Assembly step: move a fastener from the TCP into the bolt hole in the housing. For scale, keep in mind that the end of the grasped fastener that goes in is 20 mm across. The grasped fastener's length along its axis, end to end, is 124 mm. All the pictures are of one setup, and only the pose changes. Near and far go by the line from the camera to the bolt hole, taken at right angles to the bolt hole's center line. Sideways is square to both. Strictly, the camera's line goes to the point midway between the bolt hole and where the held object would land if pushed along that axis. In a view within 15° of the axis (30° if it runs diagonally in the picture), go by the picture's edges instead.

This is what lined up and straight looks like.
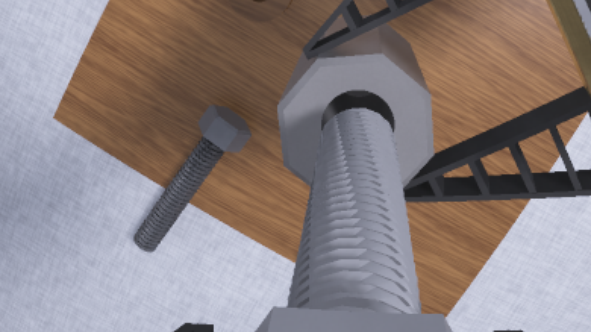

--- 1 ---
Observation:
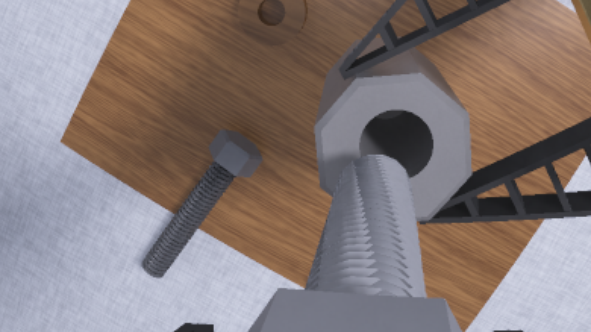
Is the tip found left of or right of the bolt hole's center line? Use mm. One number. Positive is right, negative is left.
-7.5
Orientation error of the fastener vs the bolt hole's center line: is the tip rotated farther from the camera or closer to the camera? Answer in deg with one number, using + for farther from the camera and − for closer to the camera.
5
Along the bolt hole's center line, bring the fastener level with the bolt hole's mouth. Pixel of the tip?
(373, 173)
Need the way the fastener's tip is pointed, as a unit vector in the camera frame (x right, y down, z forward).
[0.07, -0.04, 1.00]

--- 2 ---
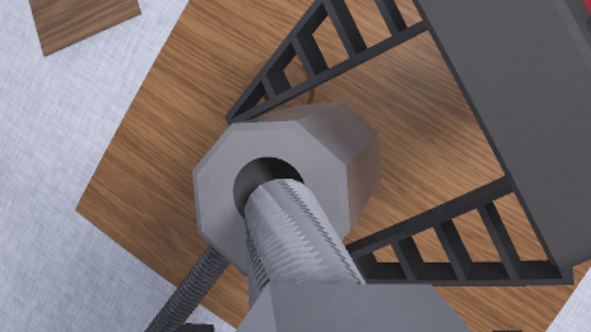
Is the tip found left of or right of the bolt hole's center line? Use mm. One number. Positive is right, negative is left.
4.7
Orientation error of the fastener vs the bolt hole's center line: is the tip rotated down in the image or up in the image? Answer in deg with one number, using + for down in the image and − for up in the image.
0
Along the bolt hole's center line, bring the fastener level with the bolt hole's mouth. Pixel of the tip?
(286, 210)
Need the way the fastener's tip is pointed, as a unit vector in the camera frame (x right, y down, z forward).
[-0.15, 0.03, 0.99]

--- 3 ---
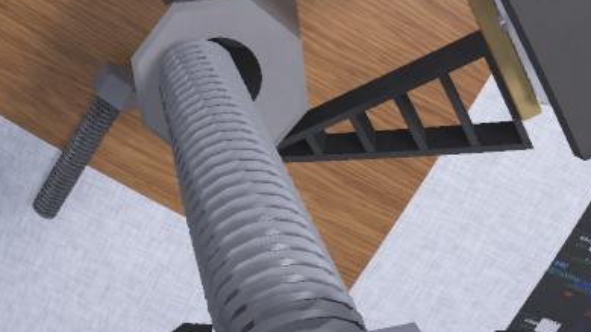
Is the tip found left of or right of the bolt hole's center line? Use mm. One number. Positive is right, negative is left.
-5.8
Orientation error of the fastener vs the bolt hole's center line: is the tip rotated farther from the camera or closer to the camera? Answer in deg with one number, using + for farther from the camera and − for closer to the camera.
-2
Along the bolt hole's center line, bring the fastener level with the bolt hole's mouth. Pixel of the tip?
(197, 72)
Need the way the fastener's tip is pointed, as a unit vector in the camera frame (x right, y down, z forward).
[-0.31, -0.35, 0.88]

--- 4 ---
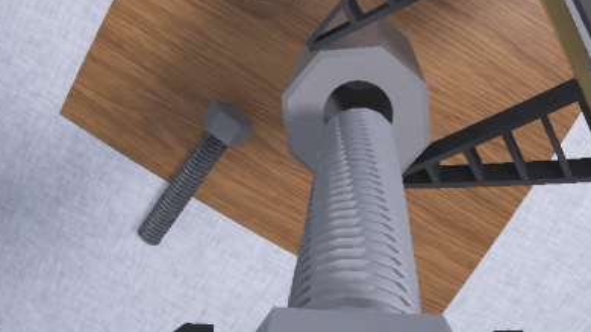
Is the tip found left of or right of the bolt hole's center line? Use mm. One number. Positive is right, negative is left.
0.2
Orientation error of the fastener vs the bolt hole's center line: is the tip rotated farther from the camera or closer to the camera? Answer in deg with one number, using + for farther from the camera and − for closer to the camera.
0
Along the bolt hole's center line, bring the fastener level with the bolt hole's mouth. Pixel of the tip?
(359, 115)
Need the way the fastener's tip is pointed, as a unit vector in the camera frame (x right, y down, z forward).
[0.03, -0.17, 0.99]

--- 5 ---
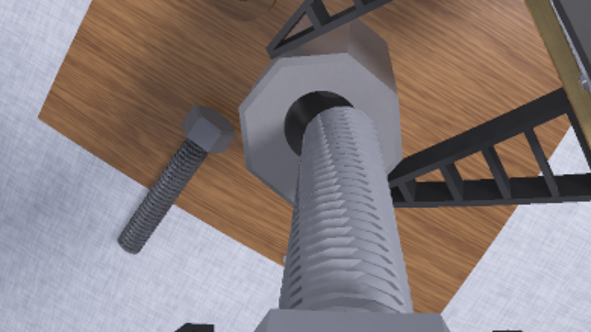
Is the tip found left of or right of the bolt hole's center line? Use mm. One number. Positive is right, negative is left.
5.5
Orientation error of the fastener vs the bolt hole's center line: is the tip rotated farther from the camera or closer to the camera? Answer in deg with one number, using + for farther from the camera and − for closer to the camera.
0
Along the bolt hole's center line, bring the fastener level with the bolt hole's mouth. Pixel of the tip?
(342, 132)
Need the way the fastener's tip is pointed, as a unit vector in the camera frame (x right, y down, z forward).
[-0.01, -0.17, 0.99]

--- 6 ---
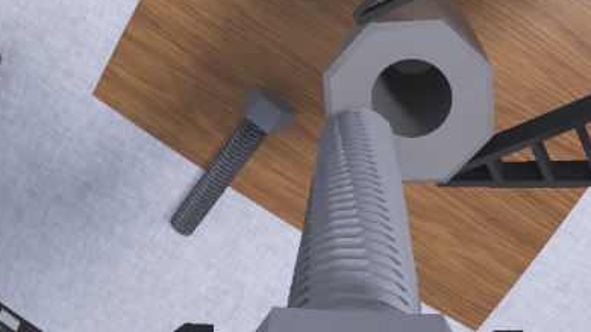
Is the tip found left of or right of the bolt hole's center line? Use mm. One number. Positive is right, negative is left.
-11.9
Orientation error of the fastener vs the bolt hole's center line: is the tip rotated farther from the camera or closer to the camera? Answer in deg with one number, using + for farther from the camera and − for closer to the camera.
1
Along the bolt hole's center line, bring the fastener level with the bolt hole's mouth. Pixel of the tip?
(357, 142)
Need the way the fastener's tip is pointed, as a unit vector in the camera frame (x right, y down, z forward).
[0.03, -0.17, 0.99]

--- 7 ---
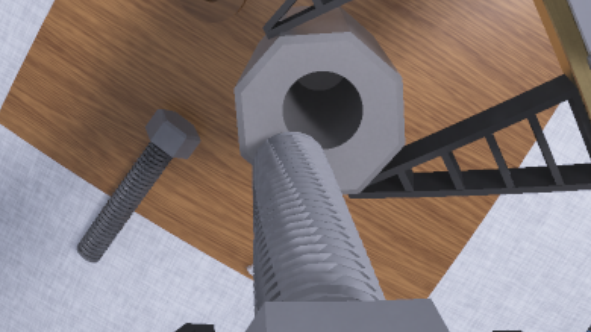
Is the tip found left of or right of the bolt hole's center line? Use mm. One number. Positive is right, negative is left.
-8.1
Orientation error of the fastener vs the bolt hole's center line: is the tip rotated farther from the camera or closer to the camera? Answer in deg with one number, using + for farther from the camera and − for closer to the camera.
2
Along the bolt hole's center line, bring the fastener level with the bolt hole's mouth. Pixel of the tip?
(290, 166)
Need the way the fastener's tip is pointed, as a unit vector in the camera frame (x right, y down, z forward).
[-0.12, -0.10, 0.99]
